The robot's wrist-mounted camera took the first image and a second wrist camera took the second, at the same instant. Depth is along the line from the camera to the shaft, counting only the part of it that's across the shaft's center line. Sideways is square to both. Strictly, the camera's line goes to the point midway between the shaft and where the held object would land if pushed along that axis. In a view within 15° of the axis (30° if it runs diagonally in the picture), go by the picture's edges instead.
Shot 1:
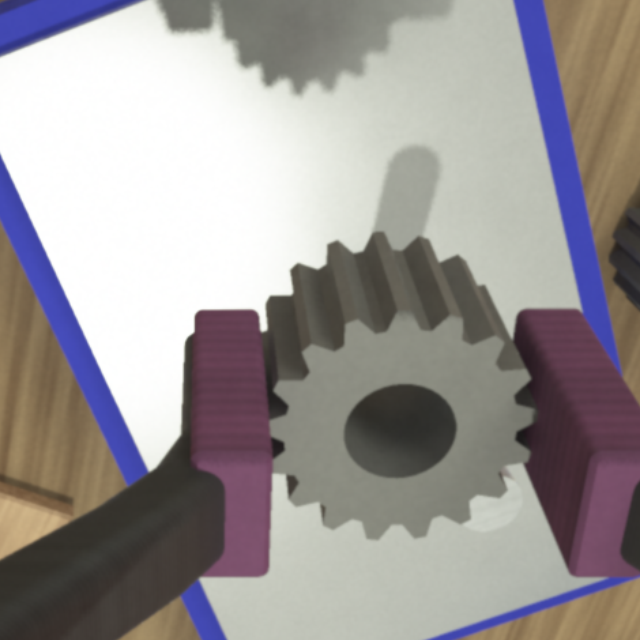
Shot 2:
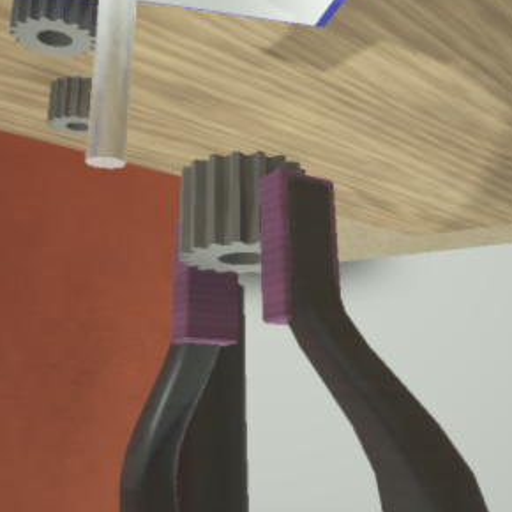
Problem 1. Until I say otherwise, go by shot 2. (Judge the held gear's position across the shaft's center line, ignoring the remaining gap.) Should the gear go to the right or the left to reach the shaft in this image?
The left
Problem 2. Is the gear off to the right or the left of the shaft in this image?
The right
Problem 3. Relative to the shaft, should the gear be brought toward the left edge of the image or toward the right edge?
It should be brought toward the left edge.
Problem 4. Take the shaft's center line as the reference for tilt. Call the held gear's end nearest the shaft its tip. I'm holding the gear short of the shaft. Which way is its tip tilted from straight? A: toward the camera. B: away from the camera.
B
